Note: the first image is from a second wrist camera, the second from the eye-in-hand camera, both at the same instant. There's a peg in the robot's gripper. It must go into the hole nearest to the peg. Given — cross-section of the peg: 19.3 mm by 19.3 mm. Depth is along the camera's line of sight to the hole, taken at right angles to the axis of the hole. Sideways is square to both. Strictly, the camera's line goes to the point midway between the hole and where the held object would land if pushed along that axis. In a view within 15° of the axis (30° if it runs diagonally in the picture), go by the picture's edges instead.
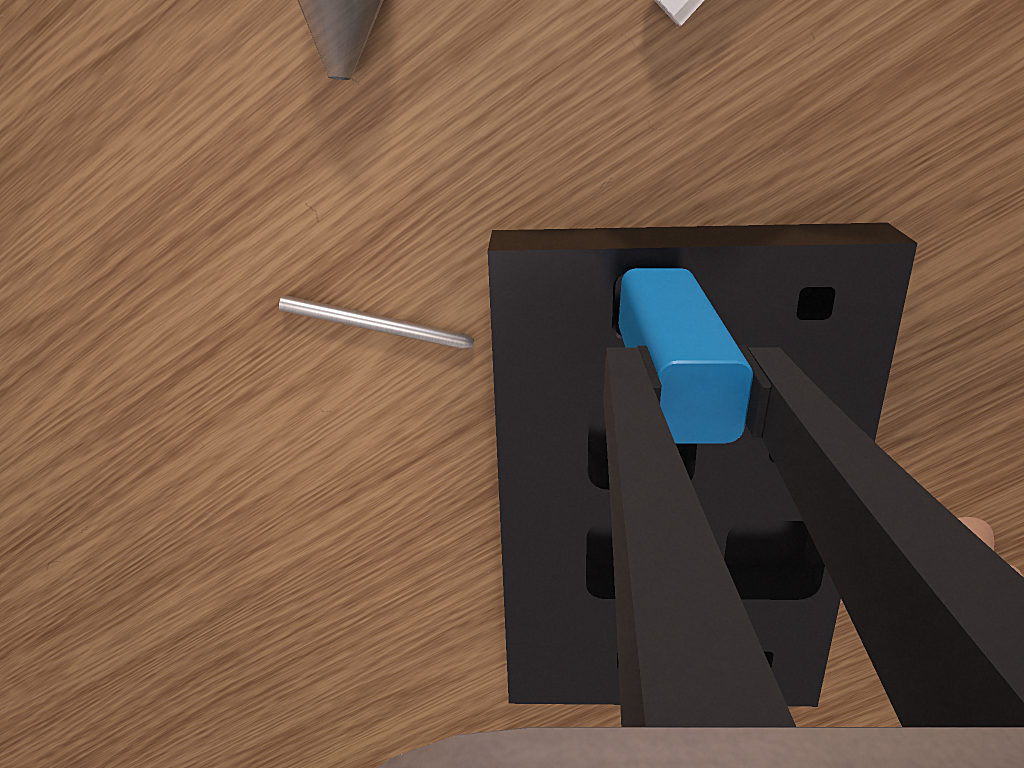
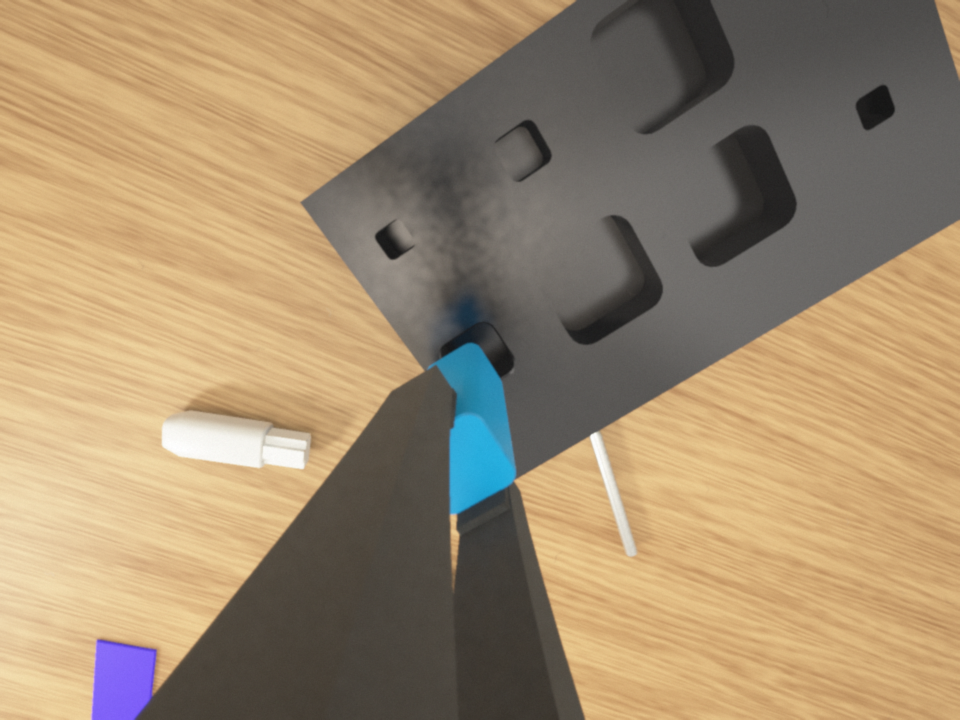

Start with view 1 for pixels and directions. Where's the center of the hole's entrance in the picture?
(650, 306)
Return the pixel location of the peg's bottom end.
(655, 302)
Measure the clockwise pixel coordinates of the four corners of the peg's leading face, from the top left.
(623, 269), (693, 269), (686, 333), (619, 333)
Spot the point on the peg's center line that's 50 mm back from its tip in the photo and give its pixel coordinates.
(694, 387)
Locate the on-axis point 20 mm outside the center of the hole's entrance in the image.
(659, 333)
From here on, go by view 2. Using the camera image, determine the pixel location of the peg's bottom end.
(464, 379)
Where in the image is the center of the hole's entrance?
(477, 359)
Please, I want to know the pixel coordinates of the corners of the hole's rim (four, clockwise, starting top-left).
(436, 351), (486, 318), (519, 367), (469, 398)
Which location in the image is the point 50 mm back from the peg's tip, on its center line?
(460, 450)
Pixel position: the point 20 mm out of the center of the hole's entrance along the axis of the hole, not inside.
(479, 380)
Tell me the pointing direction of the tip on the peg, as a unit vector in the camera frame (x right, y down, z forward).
[-0.01, -0.28, 0.96]
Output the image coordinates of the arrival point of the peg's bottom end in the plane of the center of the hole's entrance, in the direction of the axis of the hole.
(464, 368)
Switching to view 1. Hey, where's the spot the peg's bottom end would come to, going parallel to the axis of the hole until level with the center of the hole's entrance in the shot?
(650, 288)
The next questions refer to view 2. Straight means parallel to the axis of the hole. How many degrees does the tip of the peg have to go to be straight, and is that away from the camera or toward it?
2°, toward the camera
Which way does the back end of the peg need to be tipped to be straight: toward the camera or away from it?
The back end needs to be tipped away from the camera.
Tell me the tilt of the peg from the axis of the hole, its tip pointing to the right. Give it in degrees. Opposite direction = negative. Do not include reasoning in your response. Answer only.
1
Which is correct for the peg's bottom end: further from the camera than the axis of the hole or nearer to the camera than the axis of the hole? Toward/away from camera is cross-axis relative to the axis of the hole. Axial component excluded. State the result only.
further
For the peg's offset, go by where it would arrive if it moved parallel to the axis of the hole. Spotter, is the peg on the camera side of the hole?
No
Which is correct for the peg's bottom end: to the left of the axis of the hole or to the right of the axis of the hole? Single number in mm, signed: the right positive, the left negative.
-4.6
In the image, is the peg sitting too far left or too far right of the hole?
Left
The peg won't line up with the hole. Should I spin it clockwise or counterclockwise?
Spin it 2° counterclockwise.
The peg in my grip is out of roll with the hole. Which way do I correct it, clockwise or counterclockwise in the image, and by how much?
Counterclockwise, by 2°.
